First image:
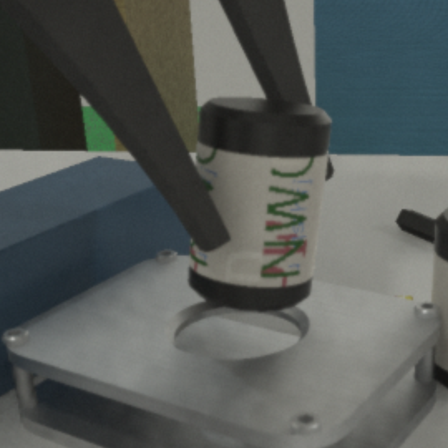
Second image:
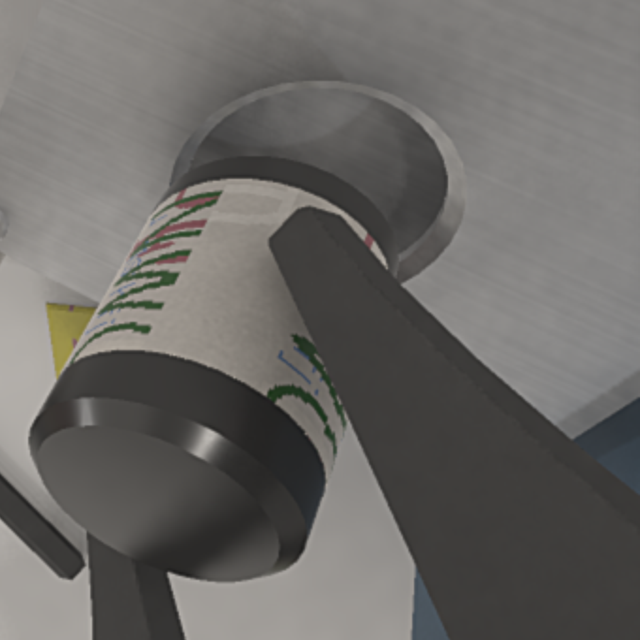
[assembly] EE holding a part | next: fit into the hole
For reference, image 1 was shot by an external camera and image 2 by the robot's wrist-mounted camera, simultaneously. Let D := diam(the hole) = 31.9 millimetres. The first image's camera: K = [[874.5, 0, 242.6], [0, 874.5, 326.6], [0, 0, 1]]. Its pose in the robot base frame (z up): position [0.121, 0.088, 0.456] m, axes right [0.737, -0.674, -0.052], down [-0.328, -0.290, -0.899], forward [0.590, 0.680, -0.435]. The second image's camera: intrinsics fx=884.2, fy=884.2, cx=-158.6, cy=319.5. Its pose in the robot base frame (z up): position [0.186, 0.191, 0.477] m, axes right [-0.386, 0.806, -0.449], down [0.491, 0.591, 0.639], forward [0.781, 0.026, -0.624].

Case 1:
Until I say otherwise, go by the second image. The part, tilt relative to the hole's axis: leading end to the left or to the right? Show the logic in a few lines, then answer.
Leading end at (271, 239)
30 mm back along its center line: (195, 406)
If it were straight, that would be at (231, 396)
The difference has a component of 34.0 px to the left
At about 9.57 px/mm, that's 34.0 / 9.57 = 3.6 mm
Its tail end leans asin(3.6 / 30) = 7° that way, so its leading end points to the right
=> right
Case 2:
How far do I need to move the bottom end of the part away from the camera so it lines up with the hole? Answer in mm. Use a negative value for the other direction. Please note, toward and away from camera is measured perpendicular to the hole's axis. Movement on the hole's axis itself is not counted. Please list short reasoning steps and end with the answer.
The second image: leading end at (271, 239), hole at (306, 201)
The first image: leading end at (248, 292), hole at (237, 325)
Let g be the gap along the axis, d the offset away from the second image's camera, and s the offset to the right in the second image
s ≈ -3.1 mm
In the second image it looks 5.5 mm out along the axis: 0.56 g + 0.83 d + 0.02 s = 5.5
In the first image it looks 7.8 mm out along the axis: 0.9 g + 0.42 d + 0.11 s = 7.8
Solving: g = 8.6 mm, d = 0.9 mm
=> -0.9
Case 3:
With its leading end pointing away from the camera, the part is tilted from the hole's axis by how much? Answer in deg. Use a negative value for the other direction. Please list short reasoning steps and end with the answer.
If it were straight, the part would be seen about 36° from end-on
It's seen about 43° from end-on
Its tail end leans 43 - 36 = 7° further from the camera, so its leading end points nearer to the camera
=> -7
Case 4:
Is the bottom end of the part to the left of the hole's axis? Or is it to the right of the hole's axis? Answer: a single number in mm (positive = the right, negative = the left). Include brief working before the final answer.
Leading end at (271, 239), hole at (306, 201)
Gap along the axis ≈ 8.6 mm
Pushed straight in, it lands at (280, 203)
Its miss has a component of 25.2 px to the left
Scale that way ≈ 8.06 px/mm
Offset = 25.2 / 8.06 = 3.1 mm
=> -3.1
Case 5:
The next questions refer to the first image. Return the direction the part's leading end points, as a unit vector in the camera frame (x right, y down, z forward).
[-0.09, 0.93, 0.36]
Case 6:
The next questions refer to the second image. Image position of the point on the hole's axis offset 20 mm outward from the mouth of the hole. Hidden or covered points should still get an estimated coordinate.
(286, 292)
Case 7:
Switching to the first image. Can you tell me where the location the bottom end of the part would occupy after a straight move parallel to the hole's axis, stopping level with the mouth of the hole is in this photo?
(250, 324)
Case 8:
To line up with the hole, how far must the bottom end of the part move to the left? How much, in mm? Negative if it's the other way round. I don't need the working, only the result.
3.3
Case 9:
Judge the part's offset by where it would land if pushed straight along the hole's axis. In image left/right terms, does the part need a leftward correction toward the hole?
Yes
